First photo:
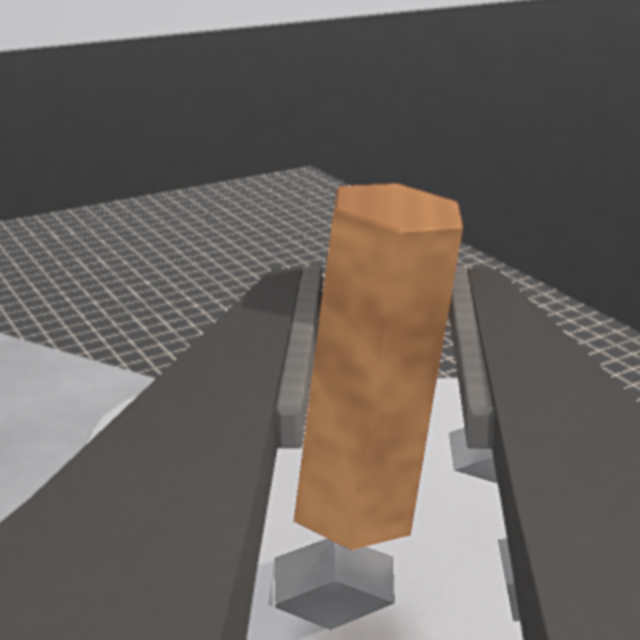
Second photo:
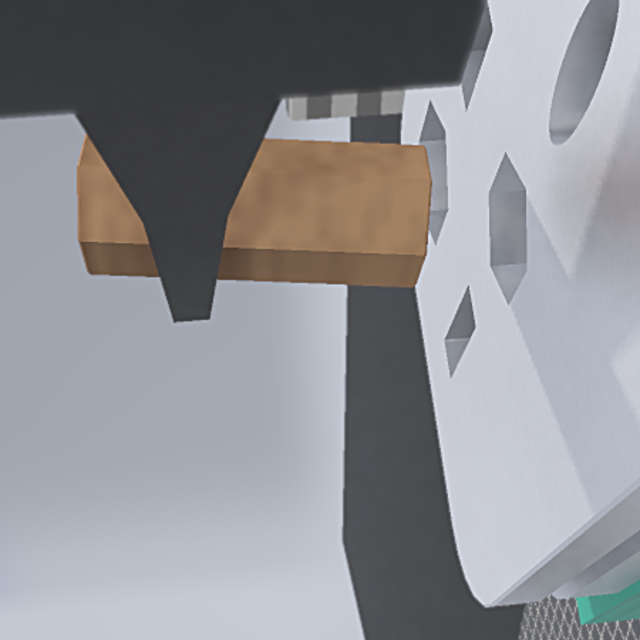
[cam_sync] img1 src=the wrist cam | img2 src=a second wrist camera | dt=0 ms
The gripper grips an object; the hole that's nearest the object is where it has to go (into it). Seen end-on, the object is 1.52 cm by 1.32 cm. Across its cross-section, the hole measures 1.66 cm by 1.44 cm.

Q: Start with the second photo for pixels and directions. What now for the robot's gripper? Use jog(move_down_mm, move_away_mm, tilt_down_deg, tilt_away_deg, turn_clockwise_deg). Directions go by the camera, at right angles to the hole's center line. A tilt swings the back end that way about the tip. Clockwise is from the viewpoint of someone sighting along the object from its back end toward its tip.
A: jog(2.1, -1.3, 7, -4, -1)
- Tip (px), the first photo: (352, 510)
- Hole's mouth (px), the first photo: (332, 579)
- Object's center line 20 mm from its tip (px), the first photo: (376, 352)
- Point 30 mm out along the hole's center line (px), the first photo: (328, 346)
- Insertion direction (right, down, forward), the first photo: [0.00, 0.96, 0.29]
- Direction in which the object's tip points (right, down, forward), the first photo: [-0.14, 0.95, 0.29]
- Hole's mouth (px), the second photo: (506, 230)
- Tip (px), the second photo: (421, 217)
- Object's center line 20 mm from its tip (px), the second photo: (241, 210)
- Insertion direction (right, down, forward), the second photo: [0.99, -0.10, 0.07]
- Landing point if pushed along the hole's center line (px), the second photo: (503, 211)
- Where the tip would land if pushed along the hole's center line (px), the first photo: (353, 578)
